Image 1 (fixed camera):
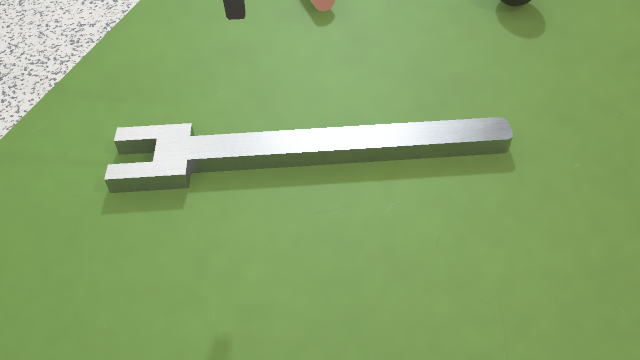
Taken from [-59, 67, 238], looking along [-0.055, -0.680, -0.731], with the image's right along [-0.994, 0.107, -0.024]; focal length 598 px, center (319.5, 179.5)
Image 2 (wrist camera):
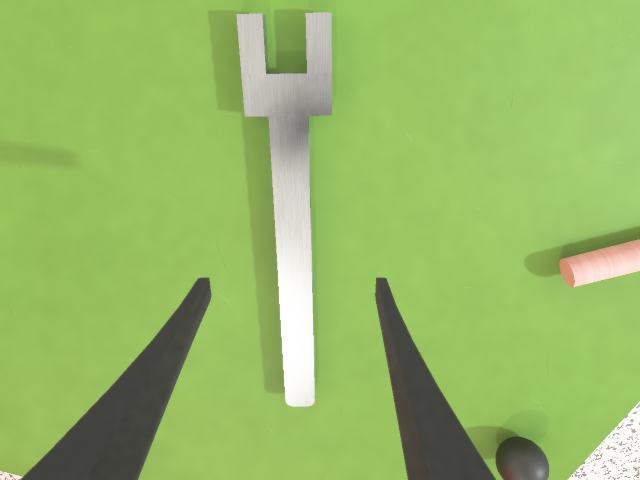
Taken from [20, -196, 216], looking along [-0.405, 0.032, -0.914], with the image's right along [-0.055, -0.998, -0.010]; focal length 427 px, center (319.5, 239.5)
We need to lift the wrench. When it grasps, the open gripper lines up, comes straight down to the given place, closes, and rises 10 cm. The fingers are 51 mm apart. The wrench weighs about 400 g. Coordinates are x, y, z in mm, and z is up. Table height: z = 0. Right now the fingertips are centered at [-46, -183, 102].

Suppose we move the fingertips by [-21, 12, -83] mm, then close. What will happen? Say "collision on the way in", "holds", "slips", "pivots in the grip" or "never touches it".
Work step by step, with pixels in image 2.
Open fingertips: [234, 242] and [334, 241]
Their height above the table: 19 mm
Way in: clear.
Between the pads: nothing. They close 9 mm short of it.
Answer: never touches it
